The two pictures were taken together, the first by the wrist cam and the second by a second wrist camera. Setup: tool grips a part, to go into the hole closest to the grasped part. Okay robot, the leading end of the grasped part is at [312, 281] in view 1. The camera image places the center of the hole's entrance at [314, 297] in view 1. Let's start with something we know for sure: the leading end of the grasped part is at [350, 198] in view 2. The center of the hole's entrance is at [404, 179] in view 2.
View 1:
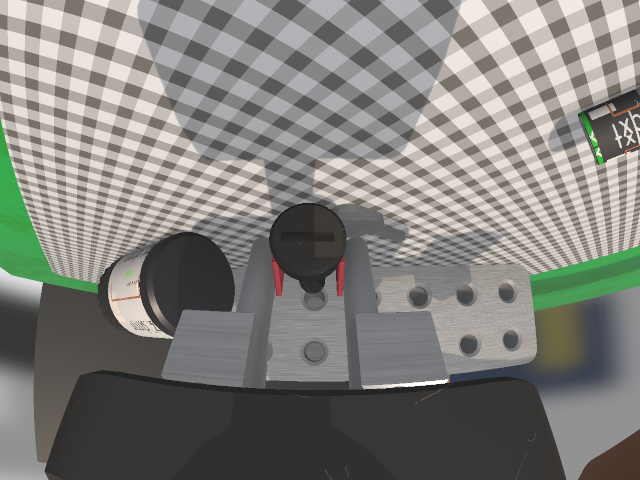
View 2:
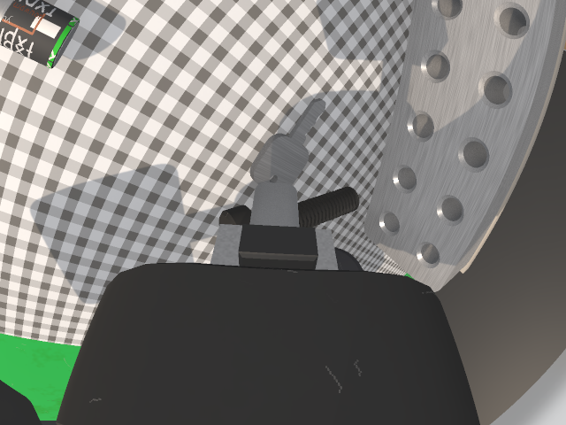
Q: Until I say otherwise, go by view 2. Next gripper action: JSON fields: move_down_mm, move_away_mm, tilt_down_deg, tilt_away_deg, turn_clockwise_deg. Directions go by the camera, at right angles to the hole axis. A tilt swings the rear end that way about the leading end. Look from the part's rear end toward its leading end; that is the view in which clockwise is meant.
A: {"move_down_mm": 0.1, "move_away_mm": -0.1, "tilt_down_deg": 0, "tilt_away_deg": 0, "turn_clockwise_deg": 0}
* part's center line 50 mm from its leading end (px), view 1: [308, 247]
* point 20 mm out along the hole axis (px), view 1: [313, 290]
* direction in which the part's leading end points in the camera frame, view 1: [0.00, 0.33, 0.94]
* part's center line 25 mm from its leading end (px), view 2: [307, 214]
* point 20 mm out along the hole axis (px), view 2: [382, 187]
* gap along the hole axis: 42 mm
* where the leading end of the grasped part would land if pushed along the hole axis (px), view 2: [404, 179]
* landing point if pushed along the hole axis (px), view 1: [314, 297]
